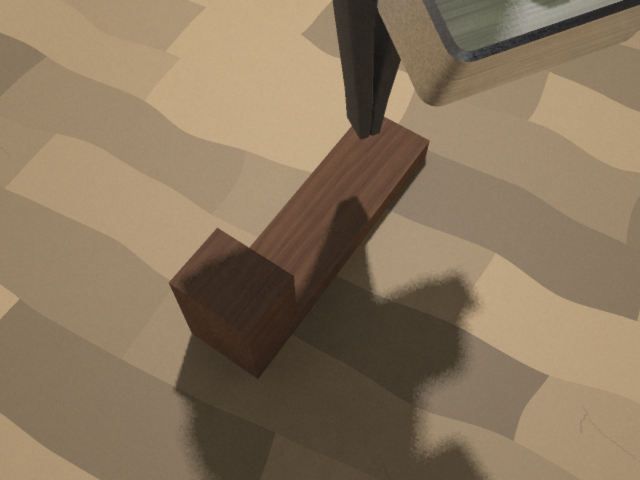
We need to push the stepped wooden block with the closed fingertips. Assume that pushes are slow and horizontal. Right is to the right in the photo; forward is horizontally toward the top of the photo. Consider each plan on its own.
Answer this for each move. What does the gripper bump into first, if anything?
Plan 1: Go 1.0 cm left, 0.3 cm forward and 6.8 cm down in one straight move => The stepped wooden block
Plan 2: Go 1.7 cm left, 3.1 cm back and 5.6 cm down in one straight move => The stepped wooden block
